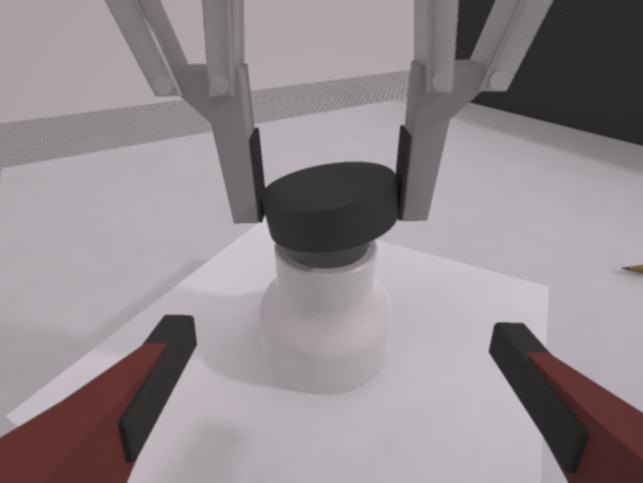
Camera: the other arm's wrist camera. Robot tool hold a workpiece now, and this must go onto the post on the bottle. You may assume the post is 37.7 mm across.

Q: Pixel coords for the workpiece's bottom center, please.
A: (333, 220)

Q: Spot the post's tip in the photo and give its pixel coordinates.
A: (325, 242)

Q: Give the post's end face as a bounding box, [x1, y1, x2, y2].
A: [276, 218, 375, 273]

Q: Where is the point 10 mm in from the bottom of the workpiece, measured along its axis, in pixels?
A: (328, 193)

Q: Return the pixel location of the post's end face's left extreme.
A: (276, 242)

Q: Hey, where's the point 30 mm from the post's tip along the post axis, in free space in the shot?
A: (326, 164)

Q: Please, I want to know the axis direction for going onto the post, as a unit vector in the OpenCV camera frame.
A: [0.00, 0.83, 0.55]

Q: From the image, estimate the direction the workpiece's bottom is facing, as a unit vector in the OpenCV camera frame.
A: [0.16, 0.87, 0.46]

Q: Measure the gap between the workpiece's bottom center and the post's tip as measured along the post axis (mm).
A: 10.6 mm

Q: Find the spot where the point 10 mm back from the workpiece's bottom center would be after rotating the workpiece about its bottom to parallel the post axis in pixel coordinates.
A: (333, 194)

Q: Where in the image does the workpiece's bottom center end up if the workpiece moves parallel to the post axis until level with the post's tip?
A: (332, 245)

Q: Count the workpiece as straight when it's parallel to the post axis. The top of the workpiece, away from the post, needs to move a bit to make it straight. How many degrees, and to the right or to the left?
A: 9° to the right

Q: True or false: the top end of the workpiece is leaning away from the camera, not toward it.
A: True

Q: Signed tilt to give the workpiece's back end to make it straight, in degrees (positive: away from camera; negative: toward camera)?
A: -5°

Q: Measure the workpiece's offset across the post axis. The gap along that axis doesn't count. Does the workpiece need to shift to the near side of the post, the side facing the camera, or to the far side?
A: far
